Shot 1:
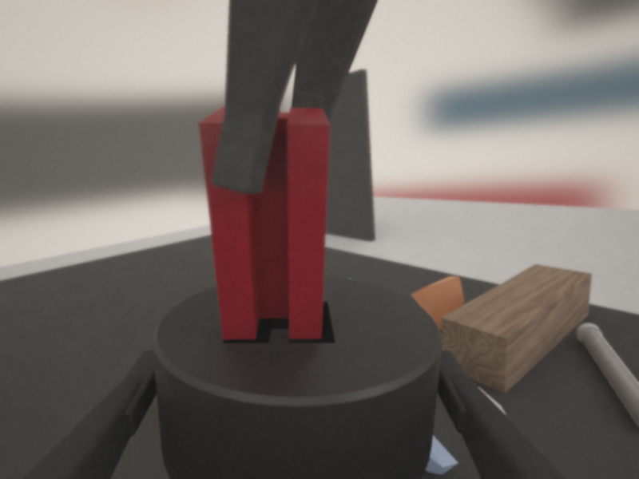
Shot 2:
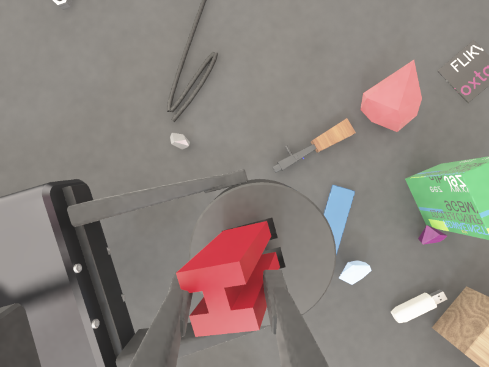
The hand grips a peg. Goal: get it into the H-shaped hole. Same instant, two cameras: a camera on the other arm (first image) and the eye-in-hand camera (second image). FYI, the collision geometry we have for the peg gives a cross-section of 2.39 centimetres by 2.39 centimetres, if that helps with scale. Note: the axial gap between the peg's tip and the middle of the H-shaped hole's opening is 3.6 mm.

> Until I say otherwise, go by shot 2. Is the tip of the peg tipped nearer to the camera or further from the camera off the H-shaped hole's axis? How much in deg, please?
3° nearer
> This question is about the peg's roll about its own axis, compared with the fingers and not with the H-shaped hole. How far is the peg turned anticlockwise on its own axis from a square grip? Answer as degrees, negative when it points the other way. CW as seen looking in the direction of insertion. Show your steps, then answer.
Across its tip, its midline runs from (244, 226) to (257, 270)
Square in the fingers, that would run from (251, 225) to (250, 270)
So it's rolled about 17° anticlockwise
Final answer: 17
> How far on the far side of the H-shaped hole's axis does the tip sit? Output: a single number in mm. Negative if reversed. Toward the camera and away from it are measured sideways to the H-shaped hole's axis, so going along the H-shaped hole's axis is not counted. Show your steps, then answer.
Shot 2: tip at (250, 248), H-shaped hole at (253, 249)
Shot 1: tip at (275, 308), H-shaped hole at (282, 319)
Let g be the gap along the axis, d the offset away from shot 2's camera, and s the offset to the right in shot 2
s ≈ -1.4 mm
In shot 2 it looks -0.4 mm out along the axis: 0.3 g + 0.96 d + 0.02 s = -0.4
In shot 1 it looks 2.9 mm out along the axis: 0.91 g - 0.11 d + 0.39 s = 2.9
Solving: g = 3.6 mm, d = -1.5 mm
Final answer: -1.5
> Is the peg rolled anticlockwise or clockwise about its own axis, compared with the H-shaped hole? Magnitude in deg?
1° anticlockwise
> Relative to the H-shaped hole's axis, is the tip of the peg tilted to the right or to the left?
Right
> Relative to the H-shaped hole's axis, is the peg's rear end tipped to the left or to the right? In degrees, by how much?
14° left
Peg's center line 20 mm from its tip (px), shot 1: (273, 243)
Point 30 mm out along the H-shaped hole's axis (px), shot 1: (282, 212)
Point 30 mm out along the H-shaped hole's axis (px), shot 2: (254, 270)
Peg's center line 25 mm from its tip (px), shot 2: (237, 269)
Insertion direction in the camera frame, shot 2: [0.03, -0.07, 1.00]
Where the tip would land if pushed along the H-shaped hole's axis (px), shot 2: (250, 246)
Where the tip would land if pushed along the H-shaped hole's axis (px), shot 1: (275, 321)
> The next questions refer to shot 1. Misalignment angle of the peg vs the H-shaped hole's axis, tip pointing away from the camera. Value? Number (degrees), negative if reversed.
14
